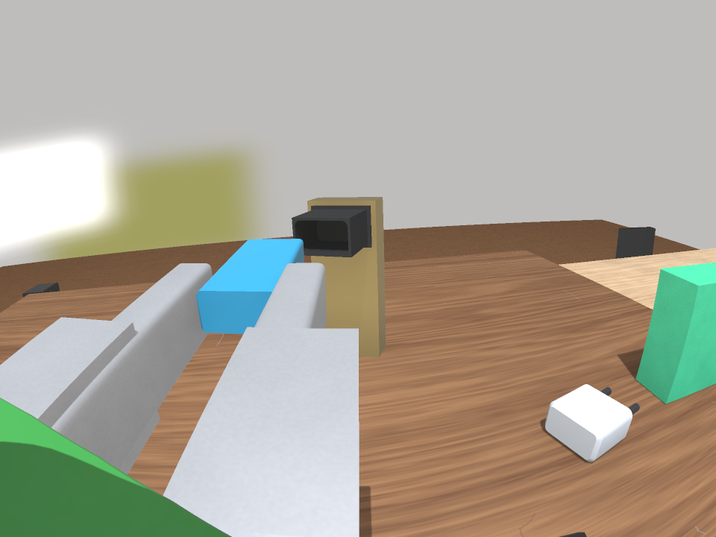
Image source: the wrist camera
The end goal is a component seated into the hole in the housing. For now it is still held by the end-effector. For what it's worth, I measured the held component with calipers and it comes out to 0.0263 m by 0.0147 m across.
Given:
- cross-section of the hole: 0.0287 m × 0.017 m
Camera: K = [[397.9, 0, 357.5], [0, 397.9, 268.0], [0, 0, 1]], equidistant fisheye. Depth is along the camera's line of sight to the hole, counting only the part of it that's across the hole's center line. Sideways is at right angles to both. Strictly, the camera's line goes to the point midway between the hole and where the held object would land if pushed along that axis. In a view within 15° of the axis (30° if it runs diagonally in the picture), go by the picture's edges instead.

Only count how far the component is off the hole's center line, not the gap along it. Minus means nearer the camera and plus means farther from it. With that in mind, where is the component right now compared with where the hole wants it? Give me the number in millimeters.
+11 mm
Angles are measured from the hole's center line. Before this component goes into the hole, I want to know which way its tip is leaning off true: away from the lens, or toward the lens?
Away from the lens
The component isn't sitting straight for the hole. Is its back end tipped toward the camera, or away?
Toward
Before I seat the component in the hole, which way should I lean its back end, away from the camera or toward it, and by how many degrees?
Away from the camera, by 14.4 degrees.
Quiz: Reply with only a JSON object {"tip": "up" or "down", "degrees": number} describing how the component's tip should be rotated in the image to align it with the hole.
{"tip": "down", "degrees": 10.0}
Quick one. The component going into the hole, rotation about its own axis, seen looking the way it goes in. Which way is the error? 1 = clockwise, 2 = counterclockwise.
1
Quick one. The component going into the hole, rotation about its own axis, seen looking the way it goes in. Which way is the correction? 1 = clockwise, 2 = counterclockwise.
2
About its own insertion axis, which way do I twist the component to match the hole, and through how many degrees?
Counterclockwise, through 2.7 degrees.
